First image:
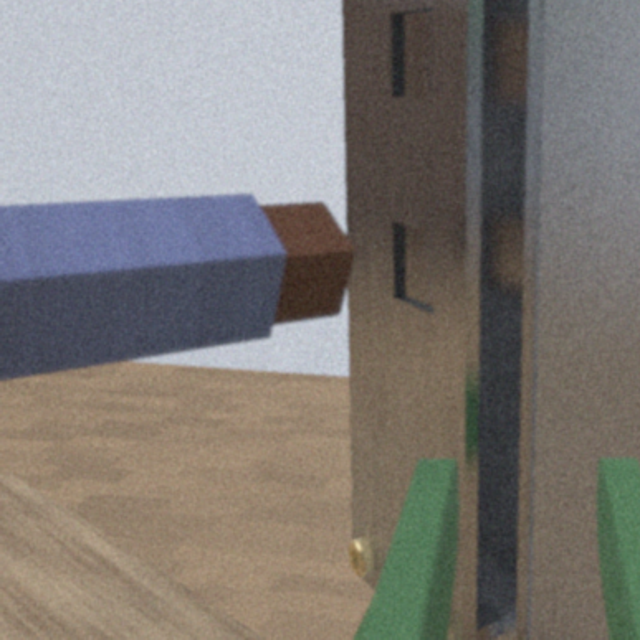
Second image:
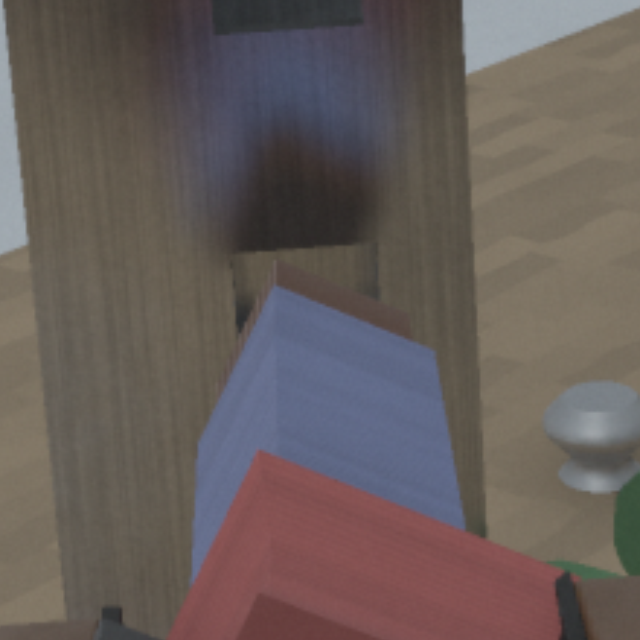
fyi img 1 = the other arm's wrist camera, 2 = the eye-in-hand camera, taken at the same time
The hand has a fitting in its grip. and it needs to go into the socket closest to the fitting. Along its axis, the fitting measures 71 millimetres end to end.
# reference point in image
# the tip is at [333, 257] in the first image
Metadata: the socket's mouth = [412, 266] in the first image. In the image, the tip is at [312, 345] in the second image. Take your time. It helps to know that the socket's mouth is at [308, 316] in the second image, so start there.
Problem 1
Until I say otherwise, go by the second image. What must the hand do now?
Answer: Turn the fitting 28 deg anticlockwise, as seen from its rear end. Shift the fitting 2.8 mm further from the camera. Then push it straight in.
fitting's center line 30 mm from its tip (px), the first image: [98, 282]
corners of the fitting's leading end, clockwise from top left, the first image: [325, 204], [356, 250], [341, 312], [313, 264]
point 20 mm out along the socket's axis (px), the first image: [286, 282]
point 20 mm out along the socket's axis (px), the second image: [317, 412]
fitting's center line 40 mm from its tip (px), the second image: [326, 580]
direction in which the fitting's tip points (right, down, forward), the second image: [-0.07, -0.29, 0.95]
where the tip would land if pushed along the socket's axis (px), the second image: [307, 286]
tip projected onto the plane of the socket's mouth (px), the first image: [413, 249]
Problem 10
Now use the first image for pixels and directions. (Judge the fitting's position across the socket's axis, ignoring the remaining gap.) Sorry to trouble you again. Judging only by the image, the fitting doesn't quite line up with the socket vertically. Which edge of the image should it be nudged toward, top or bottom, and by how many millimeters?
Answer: Bottom, 2.7 mm
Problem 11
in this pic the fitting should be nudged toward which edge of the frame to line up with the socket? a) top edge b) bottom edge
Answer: b
